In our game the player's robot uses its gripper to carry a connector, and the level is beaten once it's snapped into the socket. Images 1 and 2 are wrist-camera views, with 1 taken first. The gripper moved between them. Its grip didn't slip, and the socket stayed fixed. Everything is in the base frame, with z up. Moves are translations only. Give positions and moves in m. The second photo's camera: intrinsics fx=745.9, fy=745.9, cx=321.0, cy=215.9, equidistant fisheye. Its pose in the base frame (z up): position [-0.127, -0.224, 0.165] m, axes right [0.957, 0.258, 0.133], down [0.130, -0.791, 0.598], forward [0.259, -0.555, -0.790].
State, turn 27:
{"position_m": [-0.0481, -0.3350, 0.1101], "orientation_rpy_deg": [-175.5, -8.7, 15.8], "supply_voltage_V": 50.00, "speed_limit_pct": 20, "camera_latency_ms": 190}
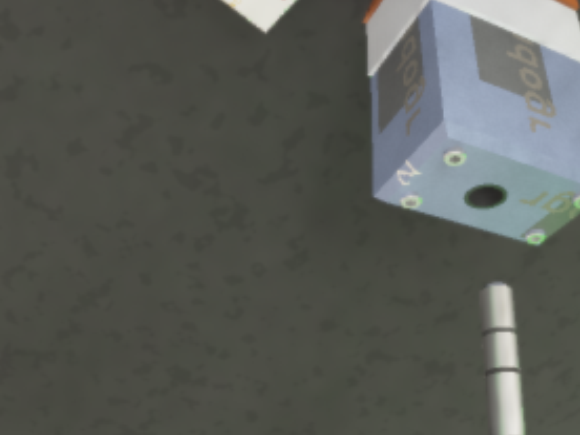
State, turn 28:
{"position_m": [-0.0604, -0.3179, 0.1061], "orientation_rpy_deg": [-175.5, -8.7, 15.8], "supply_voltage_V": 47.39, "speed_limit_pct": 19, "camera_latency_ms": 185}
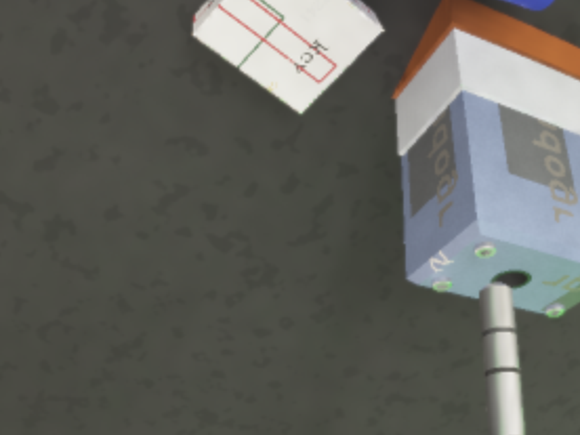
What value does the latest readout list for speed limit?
19%
